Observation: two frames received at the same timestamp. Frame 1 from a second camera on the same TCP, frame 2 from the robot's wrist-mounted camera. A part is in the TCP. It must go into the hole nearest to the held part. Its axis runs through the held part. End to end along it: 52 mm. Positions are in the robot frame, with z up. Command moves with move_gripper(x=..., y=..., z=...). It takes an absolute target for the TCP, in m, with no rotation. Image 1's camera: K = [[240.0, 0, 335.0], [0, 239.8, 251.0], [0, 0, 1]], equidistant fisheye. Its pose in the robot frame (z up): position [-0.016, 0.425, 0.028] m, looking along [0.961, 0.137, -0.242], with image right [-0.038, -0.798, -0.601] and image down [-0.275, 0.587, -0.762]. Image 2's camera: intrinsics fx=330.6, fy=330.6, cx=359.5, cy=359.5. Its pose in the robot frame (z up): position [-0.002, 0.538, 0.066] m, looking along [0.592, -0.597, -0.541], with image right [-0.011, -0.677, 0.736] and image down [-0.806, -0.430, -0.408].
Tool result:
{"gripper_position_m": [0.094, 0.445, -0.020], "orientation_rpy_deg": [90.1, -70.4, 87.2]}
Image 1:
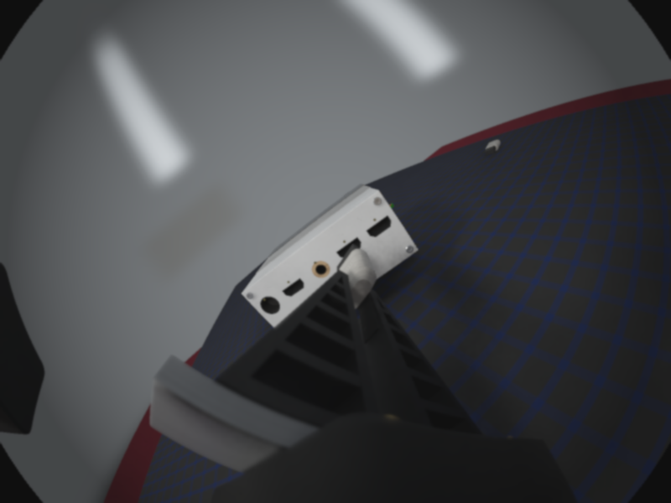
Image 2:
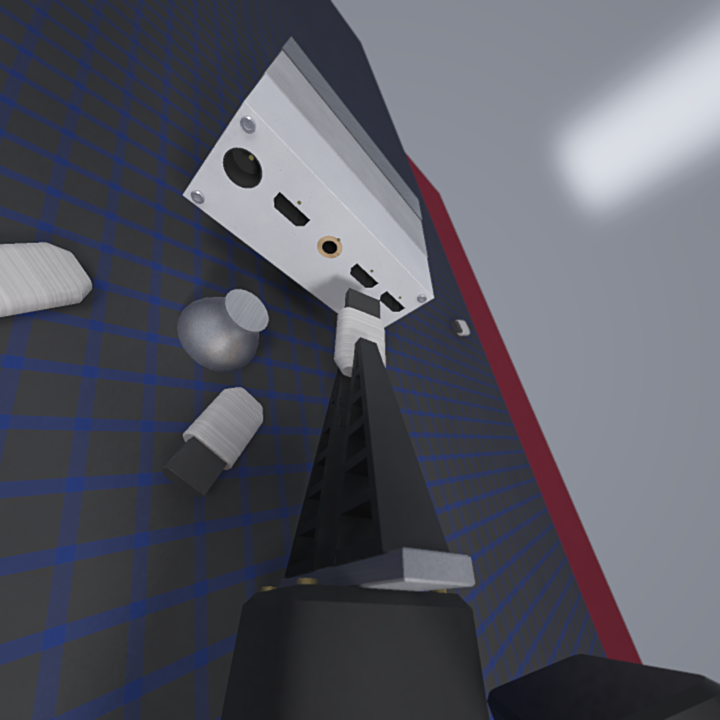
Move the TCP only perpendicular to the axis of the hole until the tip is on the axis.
move_gripper(x=0.094, y=0.444, z=-0.021)
